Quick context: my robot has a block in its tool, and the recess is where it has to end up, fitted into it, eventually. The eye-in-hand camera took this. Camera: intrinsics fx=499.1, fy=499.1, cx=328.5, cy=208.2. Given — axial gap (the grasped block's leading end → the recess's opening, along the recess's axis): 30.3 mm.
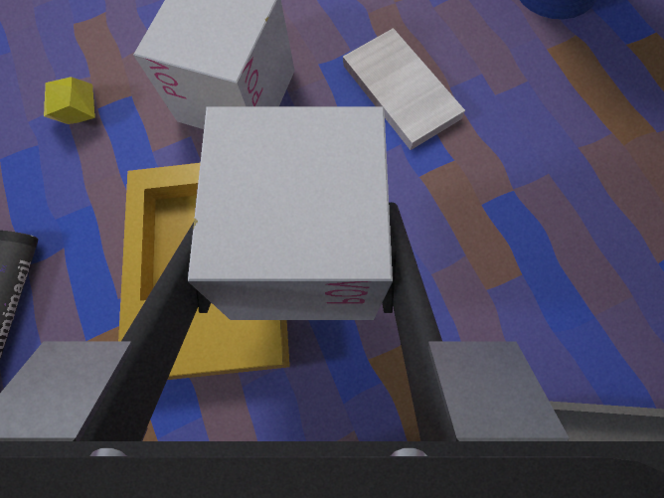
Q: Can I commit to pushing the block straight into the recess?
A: Not yet. Swing the block's back end 3.2 deg left, pivoting on its leading end. Turn it 5.5 deg counterclockwise, as seen from its back end. Shift the block 43.0 mm left and 15.5 mm up in the image. Then slide it straight in.

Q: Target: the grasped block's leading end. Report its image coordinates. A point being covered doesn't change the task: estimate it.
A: [303, 251]

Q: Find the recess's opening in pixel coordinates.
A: [200, 236]

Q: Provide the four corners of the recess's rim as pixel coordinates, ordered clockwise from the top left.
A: [144, 188], [256, 176], [261, 287], [139, 300]

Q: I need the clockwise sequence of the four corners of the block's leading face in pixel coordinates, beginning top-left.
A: [241, 191], [367, 191], [371, 318], [232, 318]

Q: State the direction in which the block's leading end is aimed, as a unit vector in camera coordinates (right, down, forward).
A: [0.00, 0.37, 0.93]

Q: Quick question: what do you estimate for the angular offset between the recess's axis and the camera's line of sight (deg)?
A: 24.9 deg

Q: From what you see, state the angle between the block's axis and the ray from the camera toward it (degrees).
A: 17.3 deg

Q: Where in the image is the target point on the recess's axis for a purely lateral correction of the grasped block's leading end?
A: [172, 207]

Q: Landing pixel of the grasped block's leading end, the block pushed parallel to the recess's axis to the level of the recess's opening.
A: [311, 274]
